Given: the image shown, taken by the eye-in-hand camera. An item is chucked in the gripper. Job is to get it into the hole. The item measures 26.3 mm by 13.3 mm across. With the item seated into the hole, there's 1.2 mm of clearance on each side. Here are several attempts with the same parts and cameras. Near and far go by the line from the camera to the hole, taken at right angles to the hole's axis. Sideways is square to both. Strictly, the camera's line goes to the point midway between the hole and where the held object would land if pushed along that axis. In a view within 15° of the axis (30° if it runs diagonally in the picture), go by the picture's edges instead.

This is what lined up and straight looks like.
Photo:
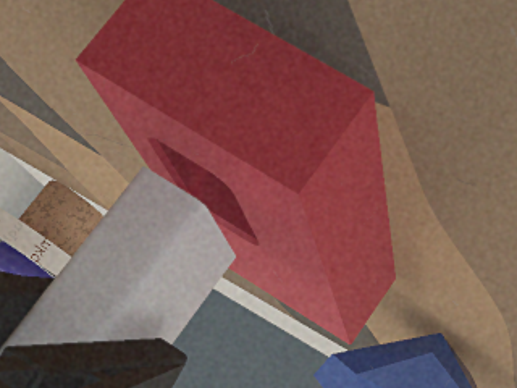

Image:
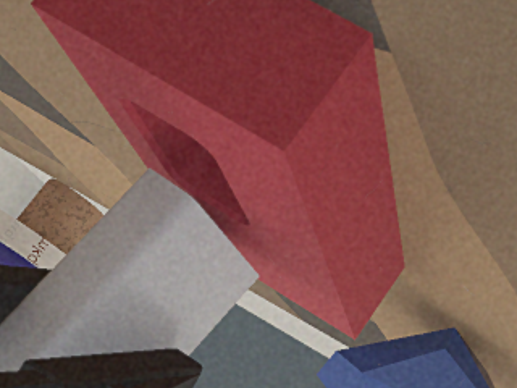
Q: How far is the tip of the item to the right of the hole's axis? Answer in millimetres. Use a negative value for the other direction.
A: 7.8
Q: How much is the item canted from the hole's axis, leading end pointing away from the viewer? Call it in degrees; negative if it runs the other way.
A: -3
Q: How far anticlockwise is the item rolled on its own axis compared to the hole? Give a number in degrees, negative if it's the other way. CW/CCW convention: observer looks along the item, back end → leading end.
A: 18
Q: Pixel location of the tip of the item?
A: (206, 225)

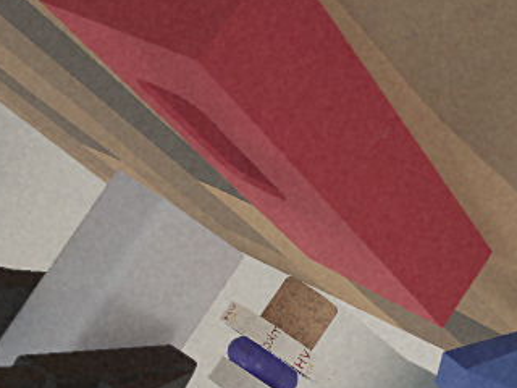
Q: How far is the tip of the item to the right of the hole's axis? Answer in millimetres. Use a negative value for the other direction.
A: 3.0
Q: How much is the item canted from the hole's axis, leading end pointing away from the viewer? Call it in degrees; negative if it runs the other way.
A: -5
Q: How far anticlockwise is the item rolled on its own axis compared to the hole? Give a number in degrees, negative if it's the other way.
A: -10
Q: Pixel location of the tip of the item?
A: (185, 214)

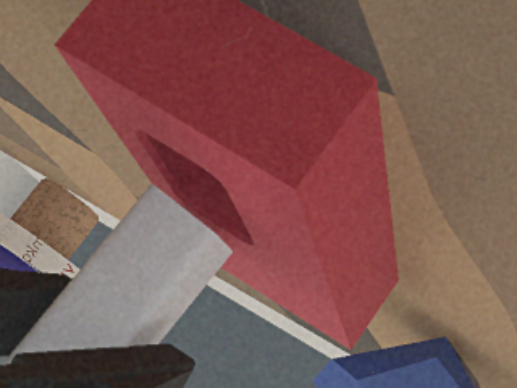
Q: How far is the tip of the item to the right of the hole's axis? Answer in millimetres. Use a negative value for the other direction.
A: 2.4
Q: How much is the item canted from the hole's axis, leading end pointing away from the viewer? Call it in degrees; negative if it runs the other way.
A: -9
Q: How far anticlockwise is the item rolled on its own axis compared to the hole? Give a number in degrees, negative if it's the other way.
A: -13
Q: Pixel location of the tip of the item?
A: (195, 220)

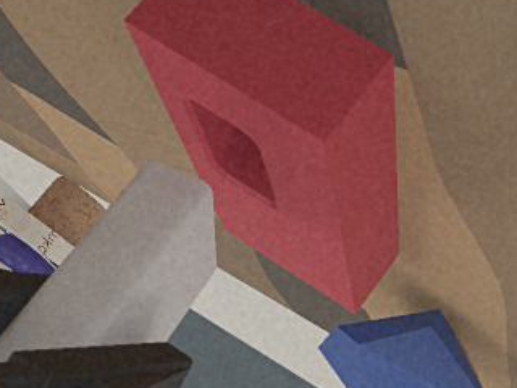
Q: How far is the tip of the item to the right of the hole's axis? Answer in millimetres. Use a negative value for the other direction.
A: 0.1
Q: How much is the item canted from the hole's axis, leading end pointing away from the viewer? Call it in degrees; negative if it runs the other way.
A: 20
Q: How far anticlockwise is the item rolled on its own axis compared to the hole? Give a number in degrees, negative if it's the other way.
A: 0
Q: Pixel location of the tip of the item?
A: (182, 218)

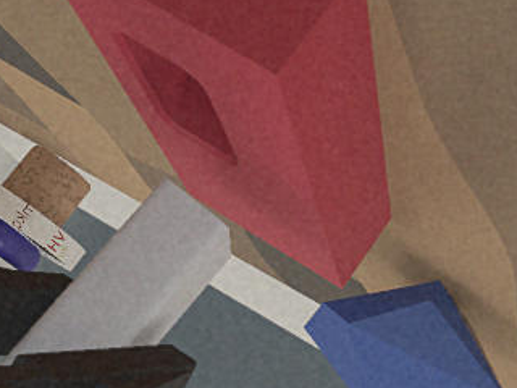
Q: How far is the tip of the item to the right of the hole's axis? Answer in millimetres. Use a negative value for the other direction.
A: 13.8
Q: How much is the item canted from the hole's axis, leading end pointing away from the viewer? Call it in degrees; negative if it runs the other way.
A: -2
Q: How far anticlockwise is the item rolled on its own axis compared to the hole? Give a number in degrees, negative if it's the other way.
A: -14
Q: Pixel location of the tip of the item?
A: (200, 220)
